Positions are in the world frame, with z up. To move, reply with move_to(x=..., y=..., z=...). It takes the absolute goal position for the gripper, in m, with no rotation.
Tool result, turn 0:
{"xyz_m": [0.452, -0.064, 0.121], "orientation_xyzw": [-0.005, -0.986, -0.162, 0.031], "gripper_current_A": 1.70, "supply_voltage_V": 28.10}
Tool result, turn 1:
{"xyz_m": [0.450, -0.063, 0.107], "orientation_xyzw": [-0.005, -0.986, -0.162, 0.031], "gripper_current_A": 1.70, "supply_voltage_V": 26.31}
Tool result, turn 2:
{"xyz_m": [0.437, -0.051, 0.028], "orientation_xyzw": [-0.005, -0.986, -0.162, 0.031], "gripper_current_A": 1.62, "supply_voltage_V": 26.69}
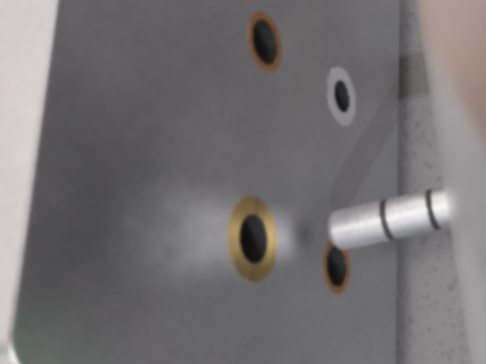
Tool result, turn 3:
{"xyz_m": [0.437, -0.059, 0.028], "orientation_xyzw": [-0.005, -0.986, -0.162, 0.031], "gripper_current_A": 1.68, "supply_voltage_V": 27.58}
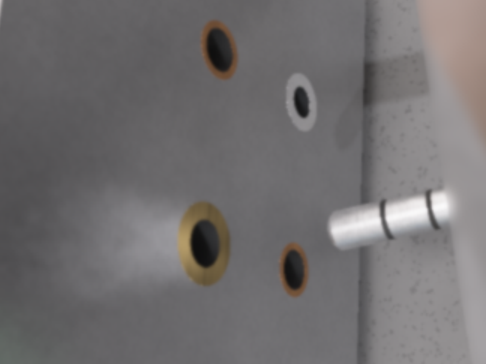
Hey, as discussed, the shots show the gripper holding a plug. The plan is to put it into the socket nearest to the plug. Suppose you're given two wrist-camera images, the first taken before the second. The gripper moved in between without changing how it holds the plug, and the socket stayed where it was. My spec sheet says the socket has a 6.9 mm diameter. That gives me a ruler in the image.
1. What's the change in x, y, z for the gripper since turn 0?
[-0.015, 0.005, -0.093]
